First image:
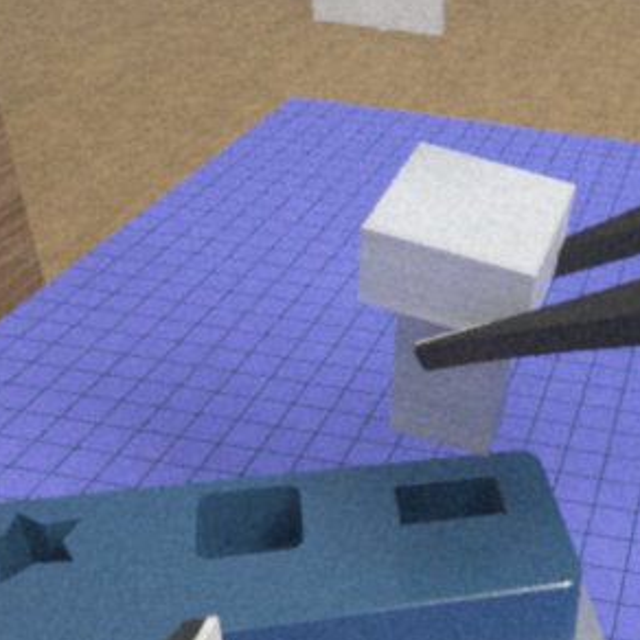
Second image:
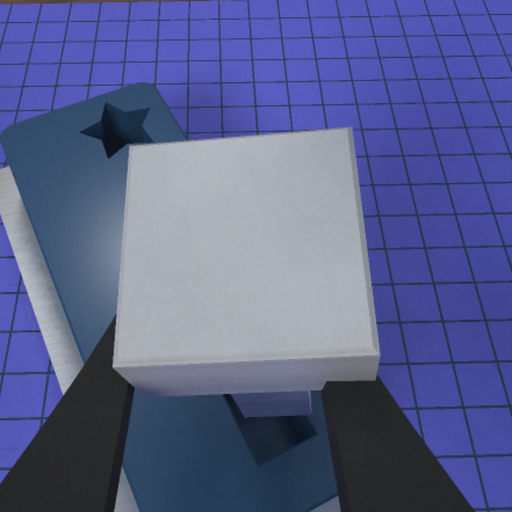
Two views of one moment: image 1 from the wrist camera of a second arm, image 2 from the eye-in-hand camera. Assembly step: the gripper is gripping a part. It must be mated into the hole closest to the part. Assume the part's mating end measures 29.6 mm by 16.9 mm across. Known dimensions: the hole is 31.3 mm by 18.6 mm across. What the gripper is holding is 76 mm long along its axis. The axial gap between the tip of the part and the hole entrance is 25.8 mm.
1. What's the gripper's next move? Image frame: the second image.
Swing the part's rear end 7° to the right and 9° further from the camera, pivoting on its tip. Twist it 26° anticlockwise, as seen from its rear end. Shift the part 2.4 mm to the left and 1.8 mm nearer to the camera. Then guide it straight in.
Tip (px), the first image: (447, 423)
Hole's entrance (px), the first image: (449, 498)
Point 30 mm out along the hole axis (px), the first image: (449, 417)
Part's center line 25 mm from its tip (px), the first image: (455, 359)
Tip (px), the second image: (275, 357)
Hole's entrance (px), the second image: (261, 397)
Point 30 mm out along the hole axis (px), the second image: (266, 355)
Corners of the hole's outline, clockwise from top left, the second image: (209, 364), (264, 339), (317, 432), (258, 463)
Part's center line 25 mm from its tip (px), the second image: (266, 328)
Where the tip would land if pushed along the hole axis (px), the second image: (270, 393)
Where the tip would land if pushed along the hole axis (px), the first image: (448, 492)
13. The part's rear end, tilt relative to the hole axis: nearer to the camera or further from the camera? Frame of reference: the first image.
Nearer
